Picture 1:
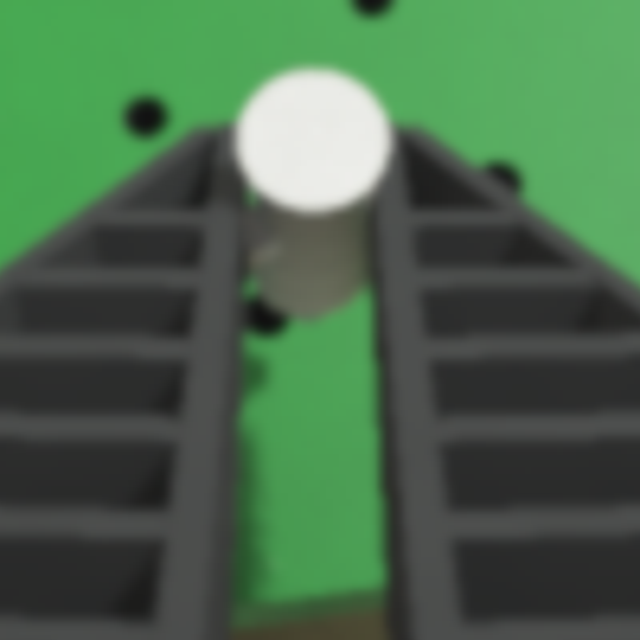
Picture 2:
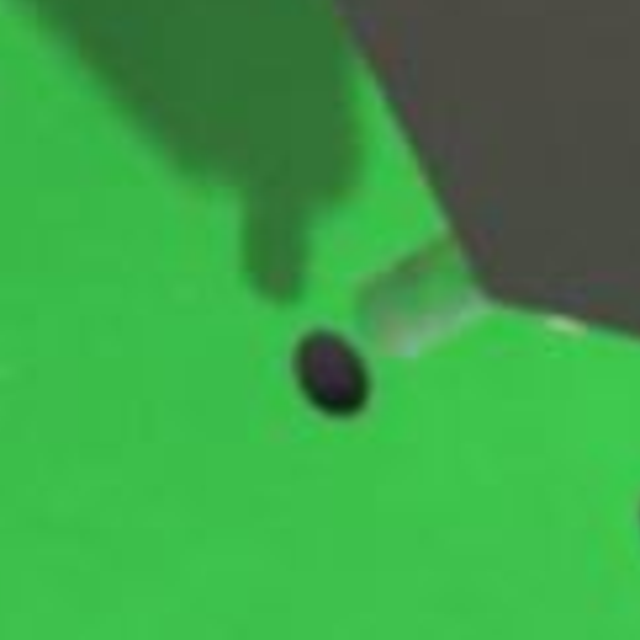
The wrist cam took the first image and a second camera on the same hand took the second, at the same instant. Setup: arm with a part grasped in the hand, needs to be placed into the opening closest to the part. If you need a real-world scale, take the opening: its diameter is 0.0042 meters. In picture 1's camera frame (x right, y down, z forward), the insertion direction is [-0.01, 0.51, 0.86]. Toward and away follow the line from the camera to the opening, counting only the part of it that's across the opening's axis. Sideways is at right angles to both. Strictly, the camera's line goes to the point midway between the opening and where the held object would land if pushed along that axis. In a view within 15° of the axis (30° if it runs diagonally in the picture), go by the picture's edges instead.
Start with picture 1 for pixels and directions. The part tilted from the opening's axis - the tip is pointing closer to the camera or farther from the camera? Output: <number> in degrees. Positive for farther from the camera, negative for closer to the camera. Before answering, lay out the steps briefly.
Tip at [309, 301]
30 mm back along its center line: [312, 165]
If it were straight, that would be at [312, 165]
The difference has a component of 0.0 px farther from the camera
At about 13.93 px/mm, that's 0.0 / 13.93 = 0.0 mm
Its rear end leans asin(0.0 / 30) = 0° that way
Final answer: 0
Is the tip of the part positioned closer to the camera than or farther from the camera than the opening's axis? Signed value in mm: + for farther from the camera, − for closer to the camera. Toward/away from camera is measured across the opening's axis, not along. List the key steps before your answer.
Picture 1: tip at [309, 301], opening at [266, 314]
Picture 2: tip at [386, 319], opening at [332, 373]
Let g be the gap along the axis, d the offset away from picture 1's camera, and s the offset to the right in picture 1
s ≈ 3.6 mm
In picture 1 it looks 0.9 mm out along the axis: 0.3 g + 0.95 d - 0.04 s = 0.9
In picture 2 it looks 3.2 mm out along the axis: 0.68 g + 0.16 d - 0.71 s = 3.2
Solving: g = 8.9 mm, d = -1.7 mm
Final answer: -1.7
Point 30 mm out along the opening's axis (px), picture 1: [260, 189]
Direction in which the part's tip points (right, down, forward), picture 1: [-0.01, 0.51, 0.86]
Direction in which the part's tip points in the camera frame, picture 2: [-0.69, 0.37, 0.62]
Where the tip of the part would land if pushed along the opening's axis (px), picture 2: [269, 391]
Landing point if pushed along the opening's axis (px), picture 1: [308, 332]
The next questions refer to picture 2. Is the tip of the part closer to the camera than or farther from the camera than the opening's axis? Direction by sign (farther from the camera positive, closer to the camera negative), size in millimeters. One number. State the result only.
-3.8
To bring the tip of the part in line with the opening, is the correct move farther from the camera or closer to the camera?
Farther
